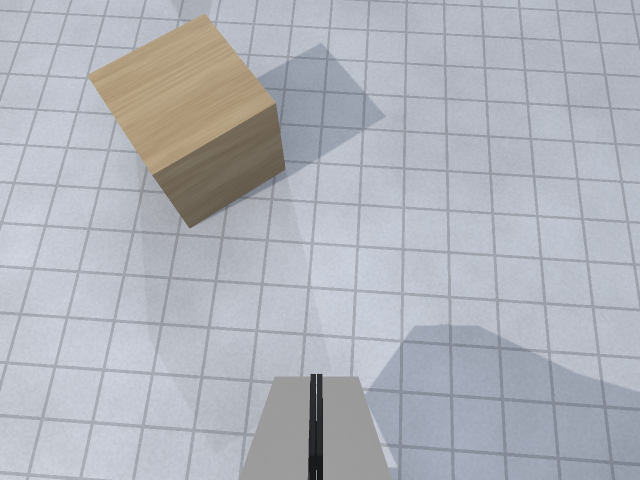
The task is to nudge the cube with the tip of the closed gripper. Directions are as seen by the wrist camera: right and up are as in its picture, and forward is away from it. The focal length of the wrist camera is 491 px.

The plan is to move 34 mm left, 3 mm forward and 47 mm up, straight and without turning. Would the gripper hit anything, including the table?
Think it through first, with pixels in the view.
Path of the gripper's tip: [316, 404] to [148, 166]
Height above the table: 28 mm to 41 mm
Nothing is in the way.
Answer: No

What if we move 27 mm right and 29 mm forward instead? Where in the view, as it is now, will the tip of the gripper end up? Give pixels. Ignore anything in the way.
[424, 367]

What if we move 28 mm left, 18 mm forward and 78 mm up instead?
[196, 44]
